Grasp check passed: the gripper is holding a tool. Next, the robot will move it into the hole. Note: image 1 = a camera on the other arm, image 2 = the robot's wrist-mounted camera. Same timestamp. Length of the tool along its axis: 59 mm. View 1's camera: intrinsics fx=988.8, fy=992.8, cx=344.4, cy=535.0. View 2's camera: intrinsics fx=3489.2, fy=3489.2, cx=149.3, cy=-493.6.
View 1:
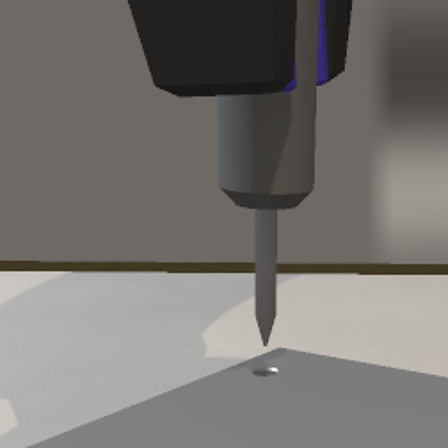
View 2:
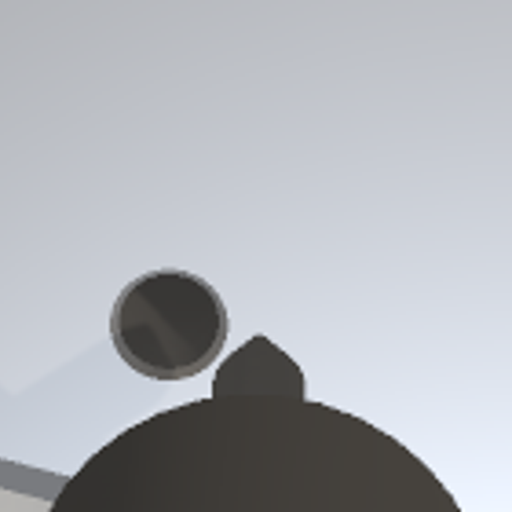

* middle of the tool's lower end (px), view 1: (265, 346)
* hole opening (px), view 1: (265, 372)
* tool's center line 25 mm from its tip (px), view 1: (266, 133)
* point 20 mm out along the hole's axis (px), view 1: (255, 213)
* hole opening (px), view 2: (169, 325)
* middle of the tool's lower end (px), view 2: (259, 340)
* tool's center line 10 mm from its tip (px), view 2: (257, 473)
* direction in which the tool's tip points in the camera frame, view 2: [0.04, -0.11, 0.99]
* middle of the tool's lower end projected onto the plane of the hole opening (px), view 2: (256, 282)
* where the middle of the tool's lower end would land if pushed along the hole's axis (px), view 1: (267, 379)
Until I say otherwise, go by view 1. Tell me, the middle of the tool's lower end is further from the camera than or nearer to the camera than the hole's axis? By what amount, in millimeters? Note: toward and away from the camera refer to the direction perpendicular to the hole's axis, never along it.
nearer, 3.0 mm
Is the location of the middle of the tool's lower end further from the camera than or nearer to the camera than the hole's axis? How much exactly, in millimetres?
nearer, 3.0 mm
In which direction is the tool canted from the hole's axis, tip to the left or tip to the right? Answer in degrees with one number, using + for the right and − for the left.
-4
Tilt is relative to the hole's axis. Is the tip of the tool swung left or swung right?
It's swung left.
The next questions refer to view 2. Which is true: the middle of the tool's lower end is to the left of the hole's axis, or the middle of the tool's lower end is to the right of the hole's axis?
right
